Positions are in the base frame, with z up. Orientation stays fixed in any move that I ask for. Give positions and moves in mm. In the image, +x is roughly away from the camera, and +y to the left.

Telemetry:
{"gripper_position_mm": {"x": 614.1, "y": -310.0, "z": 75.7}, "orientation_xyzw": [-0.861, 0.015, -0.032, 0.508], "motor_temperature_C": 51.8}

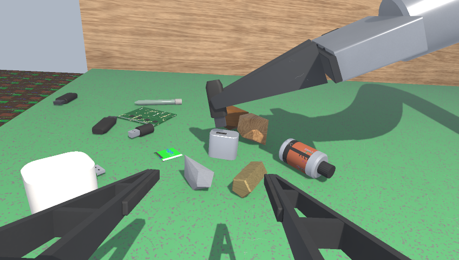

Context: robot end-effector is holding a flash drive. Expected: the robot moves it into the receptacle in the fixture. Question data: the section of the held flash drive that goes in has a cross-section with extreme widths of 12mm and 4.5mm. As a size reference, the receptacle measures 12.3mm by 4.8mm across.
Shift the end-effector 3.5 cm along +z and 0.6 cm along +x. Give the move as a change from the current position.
{"x": 6.0, "y": 0.0, "z": 35.0}
